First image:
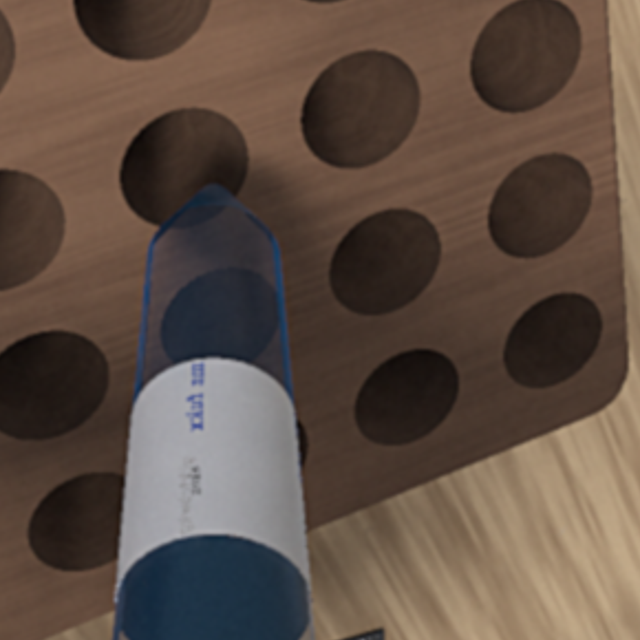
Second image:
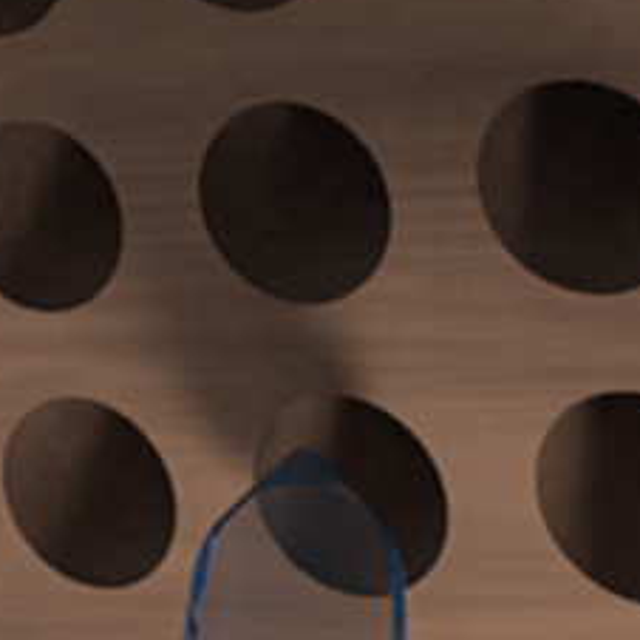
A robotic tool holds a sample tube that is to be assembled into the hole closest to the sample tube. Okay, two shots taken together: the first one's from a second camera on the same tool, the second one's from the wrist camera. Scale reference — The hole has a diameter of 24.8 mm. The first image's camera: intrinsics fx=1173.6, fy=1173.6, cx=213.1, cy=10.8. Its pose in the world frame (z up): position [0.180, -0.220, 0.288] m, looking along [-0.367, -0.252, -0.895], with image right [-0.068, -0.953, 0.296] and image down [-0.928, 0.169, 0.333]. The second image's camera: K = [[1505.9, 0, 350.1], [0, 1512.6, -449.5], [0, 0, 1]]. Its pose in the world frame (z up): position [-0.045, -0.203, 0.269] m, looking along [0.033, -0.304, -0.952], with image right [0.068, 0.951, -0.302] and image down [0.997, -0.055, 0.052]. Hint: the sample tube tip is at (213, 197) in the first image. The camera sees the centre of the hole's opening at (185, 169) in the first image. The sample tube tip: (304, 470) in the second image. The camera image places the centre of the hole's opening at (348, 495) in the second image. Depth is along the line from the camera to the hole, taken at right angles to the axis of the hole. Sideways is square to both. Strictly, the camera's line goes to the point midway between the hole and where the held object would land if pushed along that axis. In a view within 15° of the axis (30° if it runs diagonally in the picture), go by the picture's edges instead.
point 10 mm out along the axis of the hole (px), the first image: (200, 194)
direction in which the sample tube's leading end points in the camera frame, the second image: [0.01, -0.01, 1.00]
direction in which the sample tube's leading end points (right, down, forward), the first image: [0.00, -0.39, 0.92]
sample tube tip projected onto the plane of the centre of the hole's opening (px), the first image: (207, 188)

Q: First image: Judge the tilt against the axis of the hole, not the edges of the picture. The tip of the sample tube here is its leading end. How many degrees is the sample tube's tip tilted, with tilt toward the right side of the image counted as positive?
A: 16°

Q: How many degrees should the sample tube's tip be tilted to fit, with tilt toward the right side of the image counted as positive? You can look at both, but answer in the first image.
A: -16°

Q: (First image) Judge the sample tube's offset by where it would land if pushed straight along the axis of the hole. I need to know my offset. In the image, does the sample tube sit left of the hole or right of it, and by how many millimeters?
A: Right of it, 1.7 mm
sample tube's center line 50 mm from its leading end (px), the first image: (213, 382)
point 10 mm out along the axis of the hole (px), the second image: (322, 552)
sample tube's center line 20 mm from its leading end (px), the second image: (297, 589)
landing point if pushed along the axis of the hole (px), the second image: (314, 451)

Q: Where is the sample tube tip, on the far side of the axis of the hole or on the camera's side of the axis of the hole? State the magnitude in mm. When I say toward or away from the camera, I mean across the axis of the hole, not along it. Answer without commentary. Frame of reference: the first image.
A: far side, 6.1 mm

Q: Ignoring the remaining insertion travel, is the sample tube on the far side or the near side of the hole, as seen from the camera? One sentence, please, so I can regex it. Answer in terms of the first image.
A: It is on the far side.

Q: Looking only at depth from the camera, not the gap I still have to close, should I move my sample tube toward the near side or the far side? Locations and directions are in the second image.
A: Toward the far side.

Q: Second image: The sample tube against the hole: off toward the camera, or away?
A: toward the camera
